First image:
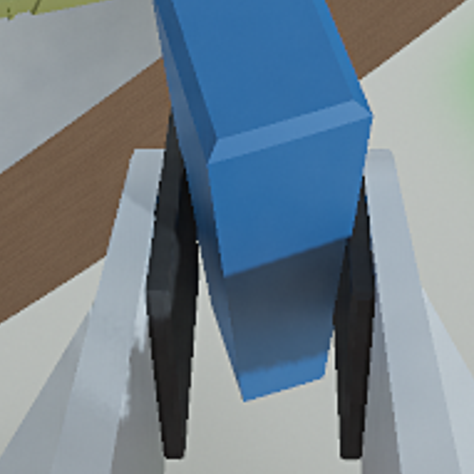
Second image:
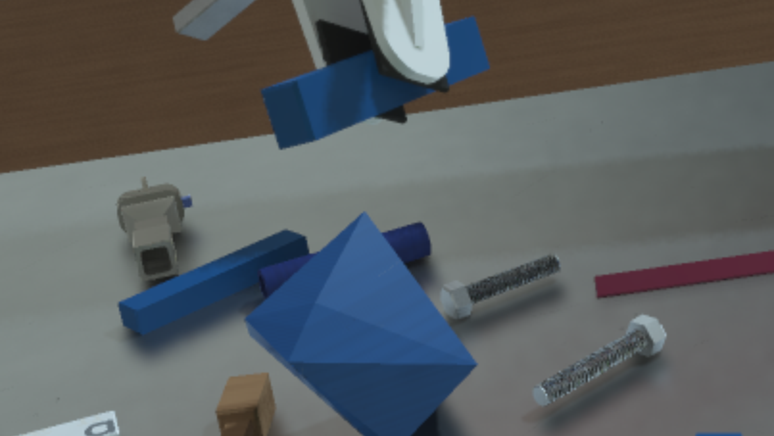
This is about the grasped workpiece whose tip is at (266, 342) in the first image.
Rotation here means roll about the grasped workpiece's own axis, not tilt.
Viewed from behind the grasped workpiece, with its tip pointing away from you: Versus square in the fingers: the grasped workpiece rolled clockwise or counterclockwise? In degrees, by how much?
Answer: 18° counterclockwise

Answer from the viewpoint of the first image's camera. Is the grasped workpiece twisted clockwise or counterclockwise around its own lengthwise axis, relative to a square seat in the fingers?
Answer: counterclockwise

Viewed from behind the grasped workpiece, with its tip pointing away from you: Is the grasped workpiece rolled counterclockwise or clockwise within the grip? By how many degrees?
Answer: 18° counterclockwise

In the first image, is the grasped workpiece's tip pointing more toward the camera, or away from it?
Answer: away

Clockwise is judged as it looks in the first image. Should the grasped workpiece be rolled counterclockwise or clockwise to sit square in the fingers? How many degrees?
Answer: 18° clockwise
